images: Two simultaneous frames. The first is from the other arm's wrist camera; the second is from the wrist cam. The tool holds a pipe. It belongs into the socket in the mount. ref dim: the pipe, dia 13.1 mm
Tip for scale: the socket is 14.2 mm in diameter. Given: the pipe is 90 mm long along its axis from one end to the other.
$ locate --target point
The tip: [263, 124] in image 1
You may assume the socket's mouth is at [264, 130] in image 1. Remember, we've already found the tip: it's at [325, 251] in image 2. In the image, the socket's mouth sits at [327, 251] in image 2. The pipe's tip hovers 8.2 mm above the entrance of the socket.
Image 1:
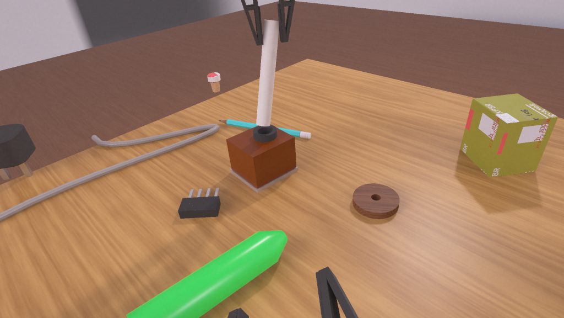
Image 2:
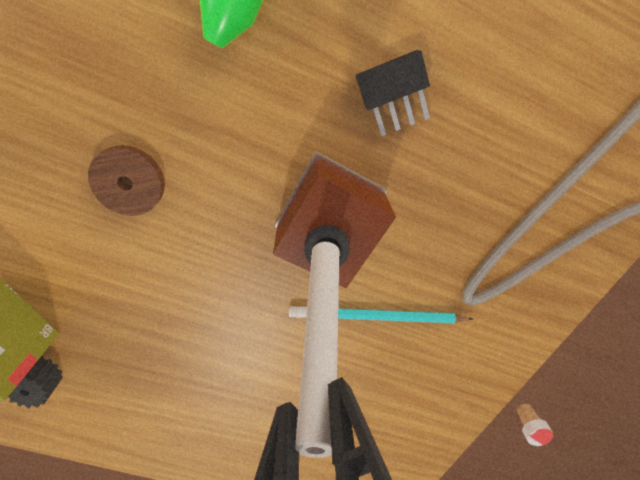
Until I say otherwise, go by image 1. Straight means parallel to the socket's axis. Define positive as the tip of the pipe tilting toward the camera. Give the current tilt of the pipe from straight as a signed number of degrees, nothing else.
13

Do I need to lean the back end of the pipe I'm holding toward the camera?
Yes.
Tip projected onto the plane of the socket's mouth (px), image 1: [264, 132]
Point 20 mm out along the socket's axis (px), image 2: [329, 272]
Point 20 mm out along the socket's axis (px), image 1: [262, 110]

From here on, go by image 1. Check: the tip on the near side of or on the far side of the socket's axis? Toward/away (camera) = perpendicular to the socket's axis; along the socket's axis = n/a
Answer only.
Near side

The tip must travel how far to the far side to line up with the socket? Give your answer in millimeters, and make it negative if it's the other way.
4.1
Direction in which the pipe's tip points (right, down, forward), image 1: [-0.11, 0.93, 0.35]
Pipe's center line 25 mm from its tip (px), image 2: [323, 292]
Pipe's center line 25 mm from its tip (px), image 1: [265, 97]
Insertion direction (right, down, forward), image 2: [-0.03, -0.46, 0.89]

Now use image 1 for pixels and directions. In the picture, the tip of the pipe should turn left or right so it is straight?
right
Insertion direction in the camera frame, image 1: [0.06, 0.83, 0.56]
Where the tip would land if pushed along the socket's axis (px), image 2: [325, 243]
